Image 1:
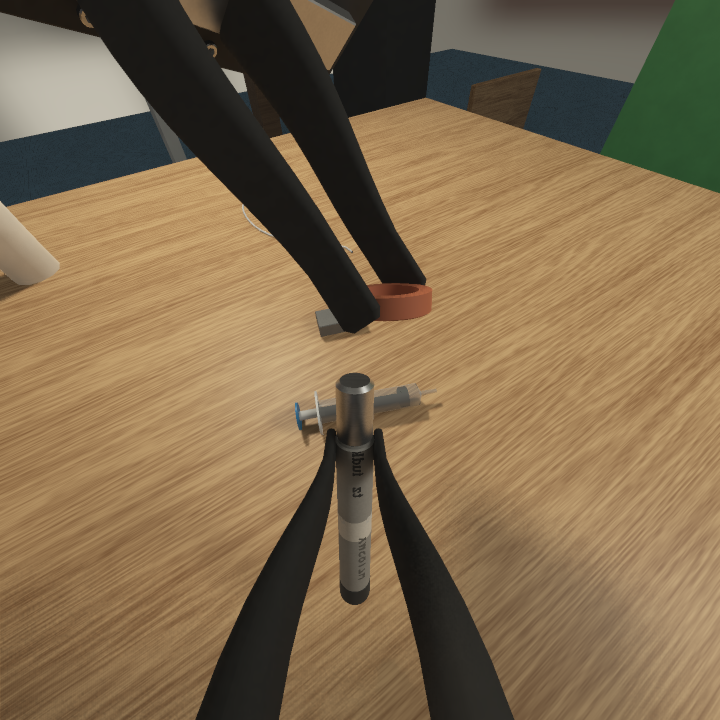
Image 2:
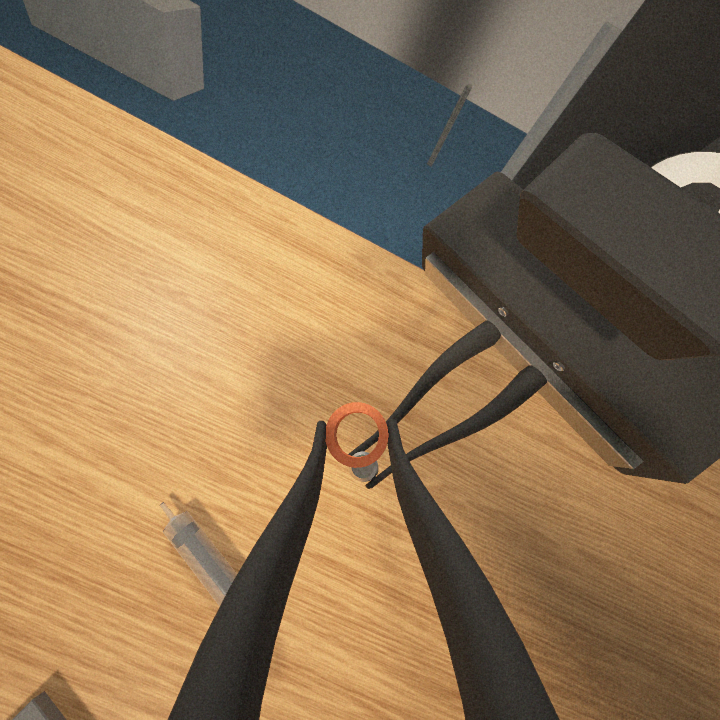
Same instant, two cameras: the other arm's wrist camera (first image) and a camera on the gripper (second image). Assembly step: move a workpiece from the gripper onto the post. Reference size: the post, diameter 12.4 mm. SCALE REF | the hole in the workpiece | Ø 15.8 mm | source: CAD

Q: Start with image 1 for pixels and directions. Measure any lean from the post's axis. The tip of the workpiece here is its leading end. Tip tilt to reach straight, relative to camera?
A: 5° away from the camera.

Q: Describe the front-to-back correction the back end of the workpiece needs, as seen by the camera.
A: Leaning toward the camera

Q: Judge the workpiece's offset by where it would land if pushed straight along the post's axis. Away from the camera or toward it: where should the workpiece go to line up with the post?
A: Away from it

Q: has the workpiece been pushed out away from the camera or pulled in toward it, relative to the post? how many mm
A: pulled in toward the camera, 5.4 mm

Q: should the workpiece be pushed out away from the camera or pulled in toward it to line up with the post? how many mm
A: pushed out away from the camera, 5.4 mm

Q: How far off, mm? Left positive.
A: -9.3 mm

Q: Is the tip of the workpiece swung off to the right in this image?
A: Yes.

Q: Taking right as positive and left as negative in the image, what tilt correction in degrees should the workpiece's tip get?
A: -3°

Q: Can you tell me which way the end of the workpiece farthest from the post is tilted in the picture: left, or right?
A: Left
